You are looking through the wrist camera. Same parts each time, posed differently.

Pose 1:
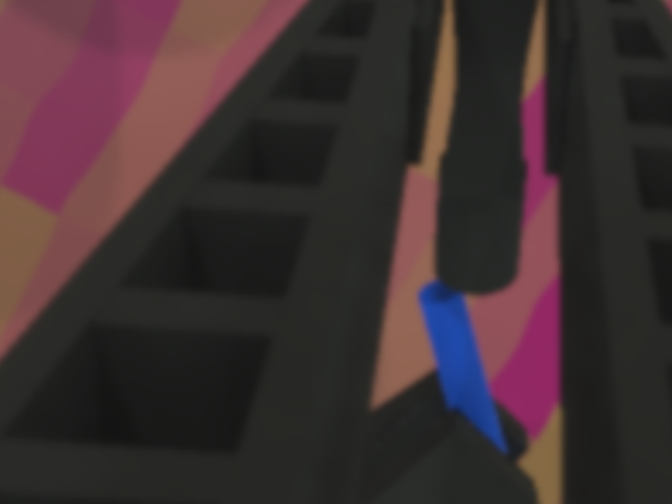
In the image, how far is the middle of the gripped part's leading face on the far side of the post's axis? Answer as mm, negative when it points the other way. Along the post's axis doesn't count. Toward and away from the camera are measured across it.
-1.8

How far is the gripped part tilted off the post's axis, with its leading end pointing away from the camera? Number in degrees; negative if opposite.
+11

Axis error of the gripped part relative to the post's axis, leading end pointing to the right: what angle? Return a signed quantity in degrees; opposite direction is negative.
-15

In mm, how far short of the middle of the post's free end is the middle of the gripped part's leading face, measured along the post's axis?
2.4 mm

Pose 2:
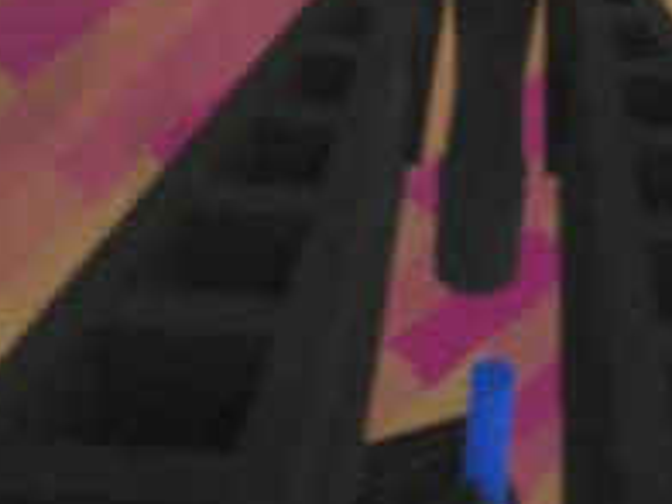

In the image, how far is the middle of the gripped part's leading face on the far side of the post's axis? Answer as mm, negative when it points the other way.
+3.1

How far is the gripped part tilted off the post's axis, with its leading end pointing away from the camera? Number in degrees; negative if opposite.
0

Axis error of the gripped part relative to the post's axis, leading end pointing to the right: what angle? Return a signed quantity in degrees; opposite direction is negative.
0

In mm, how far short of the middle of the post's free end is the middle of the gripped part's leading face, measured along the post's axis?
12.0 mm
